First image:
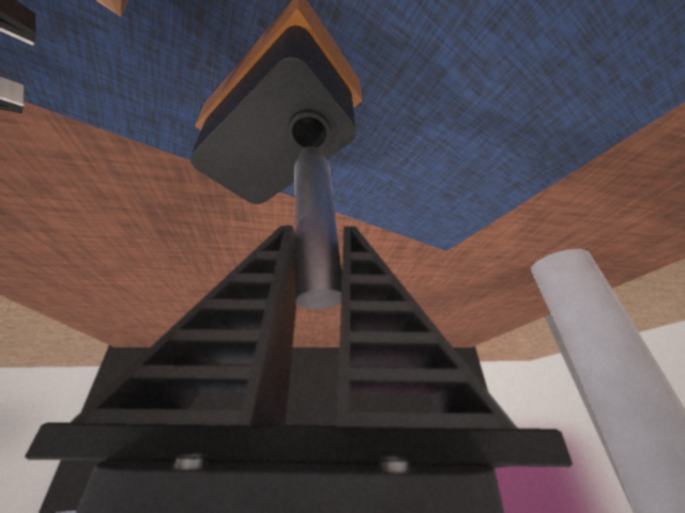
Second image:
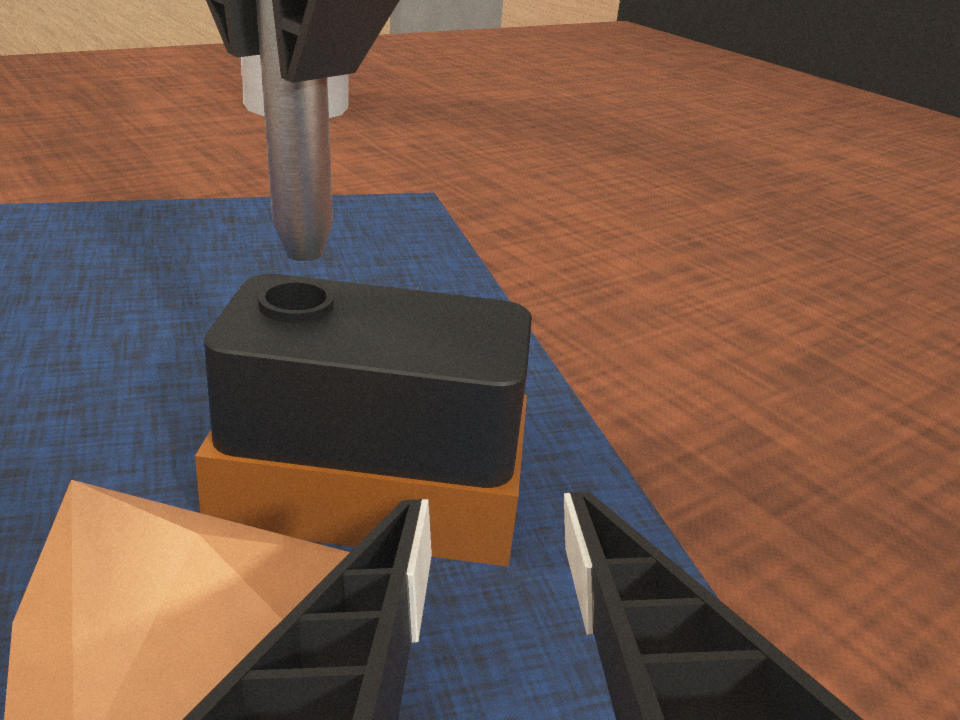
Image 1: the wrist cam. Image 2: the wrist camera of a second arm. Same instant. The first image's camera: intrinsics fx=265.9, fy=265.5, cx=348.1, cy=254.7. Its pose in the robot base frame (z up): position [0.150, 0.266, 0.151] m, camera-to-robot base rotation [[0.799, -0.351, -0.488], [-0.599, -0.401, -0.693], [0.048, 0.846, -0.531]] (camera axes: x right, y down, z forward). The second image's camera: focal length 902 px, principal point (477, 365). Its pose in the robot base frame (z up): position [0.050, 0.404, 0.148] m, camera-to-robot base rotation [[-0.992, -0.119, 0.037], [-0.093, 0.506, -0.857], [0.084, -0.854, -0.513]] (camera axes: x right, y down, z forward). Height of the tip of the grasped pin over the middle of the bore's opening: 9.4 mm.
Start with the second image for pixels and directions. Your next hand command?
Swing the grasped pin's rear end 2° to the right and 3° nearer to the camera, pivoting on its tip. Shift the grasped pin 2.2 mm to the left and 2.6 mm nearer to the camera. Then push it straight in.
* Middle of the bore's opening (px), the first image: (309, 133)
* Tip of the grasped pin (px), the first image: (311, 155)
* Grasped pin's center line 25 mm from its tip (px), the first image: (314, 201)
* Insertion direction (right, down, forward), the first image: [-0.05, -0.85, 0.53]
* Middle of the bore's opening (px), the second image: (296, 296)
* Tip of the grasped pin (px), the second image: (304, 254)
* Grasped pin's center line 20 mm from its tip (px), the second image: (299, 168)
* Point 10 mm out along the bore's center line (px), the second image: (295, 256)
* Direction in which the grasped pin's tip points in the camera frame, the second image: [-0.04, 0.88, 0.47]
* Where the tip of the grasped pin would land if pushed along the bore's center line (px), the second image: (305, 291)
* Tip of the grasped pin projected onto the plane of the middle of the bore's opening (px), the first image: (312, 140)
